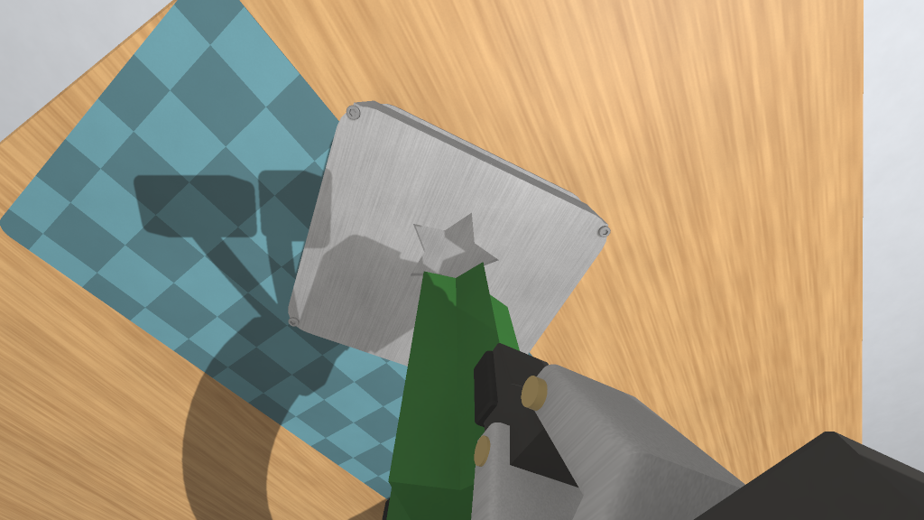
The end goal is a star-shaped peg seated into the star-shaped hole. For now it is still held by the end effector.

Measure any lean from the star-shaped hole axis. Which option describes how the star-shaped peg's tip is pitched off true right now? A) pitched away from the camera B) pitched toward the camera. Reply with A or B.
A
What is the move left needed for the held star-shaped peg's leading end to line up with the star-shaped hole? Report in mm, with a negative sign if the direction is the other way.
+6.1
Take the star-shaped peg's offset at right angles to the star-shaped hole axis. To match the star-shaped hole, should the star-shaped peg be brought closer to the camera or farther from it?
Closer
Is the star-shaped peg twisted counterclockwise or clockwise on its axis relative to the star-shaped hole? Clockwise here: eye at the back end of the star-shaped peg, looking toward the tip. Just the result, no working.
clockwise
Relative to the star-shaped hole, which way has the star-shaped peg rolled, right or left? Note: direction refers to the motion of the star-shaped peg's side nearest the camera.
right
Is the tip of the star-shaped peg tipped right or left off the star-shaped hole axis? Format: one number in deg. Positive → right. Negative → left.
-2
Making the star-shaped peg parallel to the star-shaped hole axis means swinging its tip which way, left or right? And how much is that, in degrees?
right, 2 degrees
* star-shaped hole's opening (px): [451, 254]
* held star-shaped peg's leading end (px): [460, 301]
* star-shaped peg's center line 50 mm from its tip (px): [463, 385]
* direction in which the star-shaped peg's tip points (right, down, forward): [-0.04, -0.42, 0.91]
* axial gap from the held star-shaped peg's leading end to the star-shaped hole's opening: 41.6 mm
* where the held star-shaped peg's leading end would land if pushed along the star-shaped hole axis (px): [461, 260]
